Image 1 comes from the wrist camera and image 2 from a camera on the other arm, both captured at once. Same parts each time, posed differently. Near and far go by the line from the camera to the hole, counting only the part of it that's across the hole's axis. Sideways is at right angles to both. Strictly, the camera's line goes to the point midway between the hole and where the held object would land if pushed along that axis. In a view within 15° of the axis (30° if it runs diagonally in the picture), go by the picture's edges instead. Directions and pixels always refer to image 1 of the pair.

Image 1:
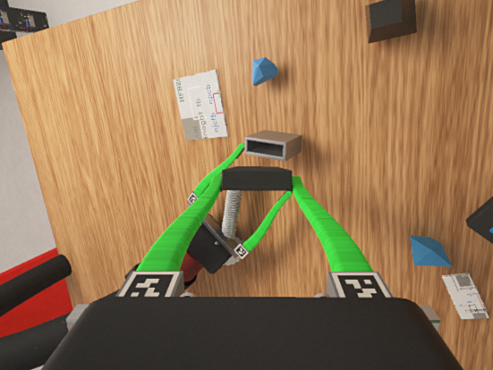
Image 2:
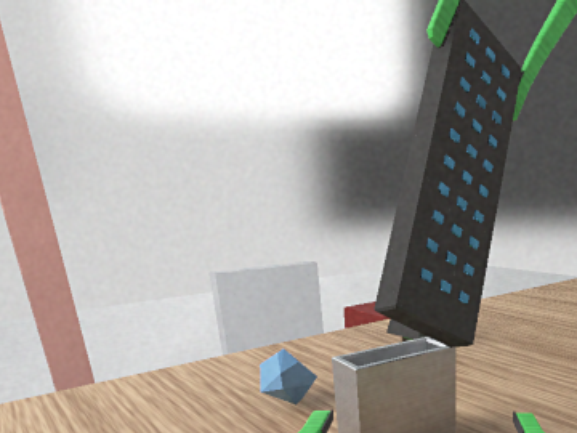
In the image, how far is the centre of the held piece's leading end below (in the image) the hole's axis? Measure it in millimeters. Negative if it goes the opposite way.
19
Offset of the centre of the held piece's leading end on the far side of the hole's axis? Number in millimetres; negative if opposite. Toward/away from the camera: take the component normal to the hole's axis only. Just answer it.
13
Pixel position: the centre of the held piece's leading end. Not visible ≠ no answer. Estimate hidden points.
(257, 172)
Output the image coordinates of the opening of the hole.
(264, 148)
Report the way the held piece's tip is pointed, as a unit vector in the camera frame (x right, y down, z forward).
[-0.02, 0.02, 1.00]
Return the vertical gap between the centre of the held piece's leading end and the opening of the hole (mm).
14

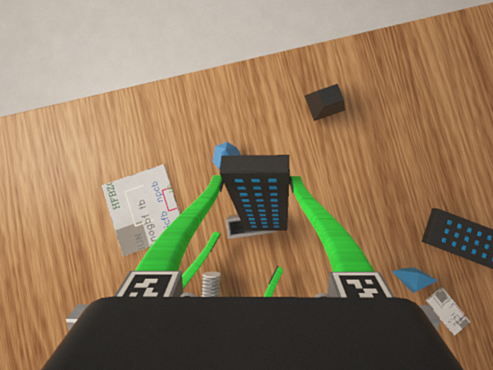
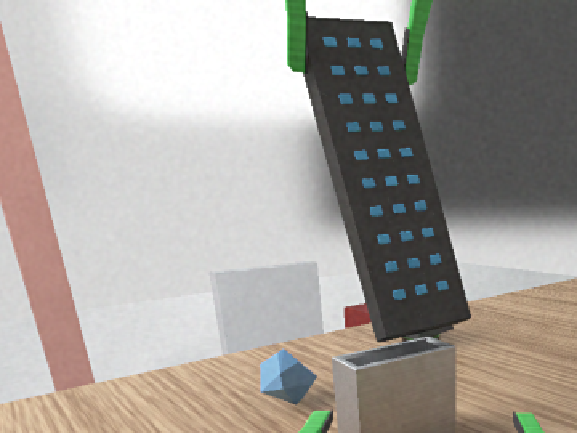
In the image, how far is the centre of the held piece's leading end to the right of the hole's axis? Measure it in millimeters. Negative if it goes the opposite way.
16
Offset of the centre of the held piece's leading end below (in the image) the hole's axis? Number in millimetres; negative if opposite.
-2
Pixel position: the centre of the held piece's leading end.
(266, 224)
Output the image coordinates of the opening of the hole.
(250, 225)
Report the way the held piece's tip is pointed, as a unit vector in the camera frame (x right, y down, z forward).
[0.06, 0.48, 0.88]
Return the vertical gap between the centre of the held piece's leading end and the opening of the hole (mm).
6

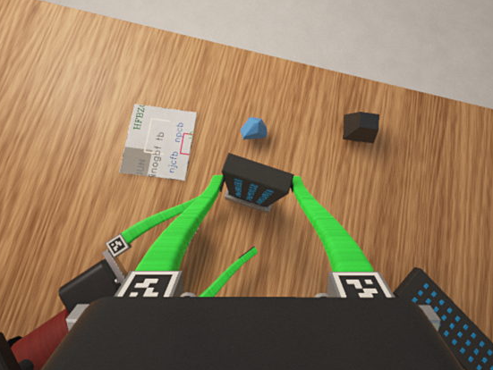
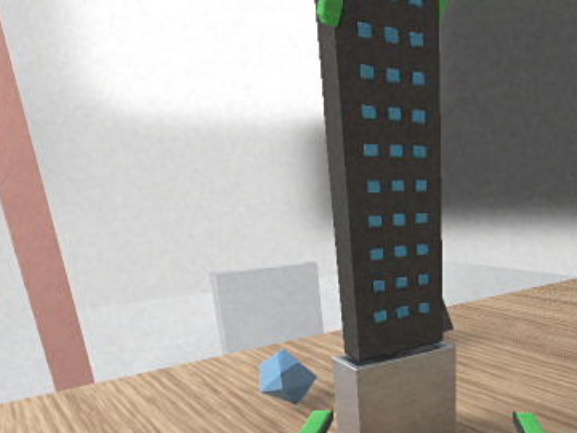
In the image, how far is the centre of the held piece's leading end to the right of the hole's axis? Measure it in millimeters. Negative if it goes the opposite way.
0
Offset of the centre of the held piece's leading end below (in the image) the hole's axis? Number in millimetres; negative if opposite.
0
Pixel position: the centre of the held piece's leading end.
(250, 194)
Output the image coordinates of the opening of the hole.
(250, 194)
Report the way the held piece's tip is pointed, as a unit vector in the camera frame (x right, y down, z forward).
[-0.08, 0.22, 0.97]
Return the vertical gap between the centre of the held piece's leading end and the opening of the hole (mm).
1

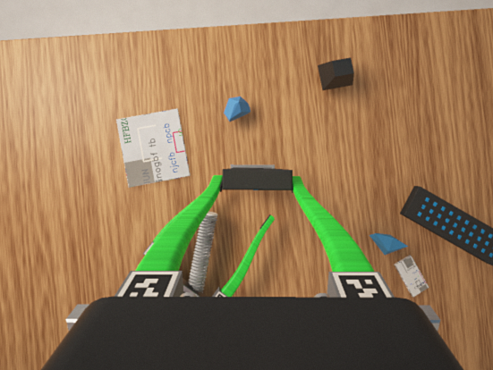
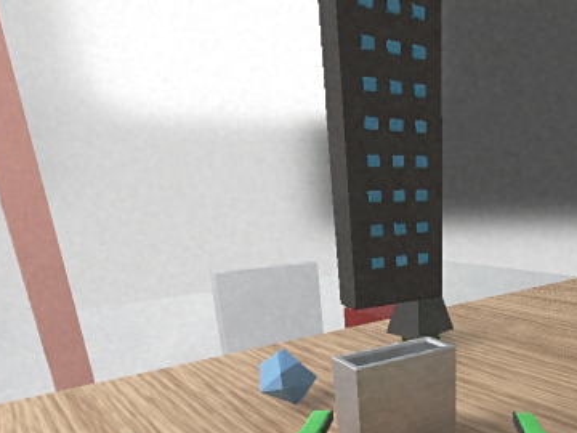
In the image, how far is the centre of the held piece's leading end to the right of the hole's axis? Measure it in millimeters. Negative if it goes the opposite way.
0
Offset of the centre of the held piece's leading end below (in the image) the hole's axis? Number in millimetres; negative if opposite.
0
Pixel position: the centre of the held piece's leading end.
(253, 174)
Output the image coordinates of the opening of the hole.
(252, 173)
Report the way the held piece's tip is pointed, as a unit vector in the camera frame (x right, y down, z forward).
[-0.05, 0.03, 1.00]
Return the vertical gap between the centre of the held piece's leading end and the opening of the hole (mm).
22
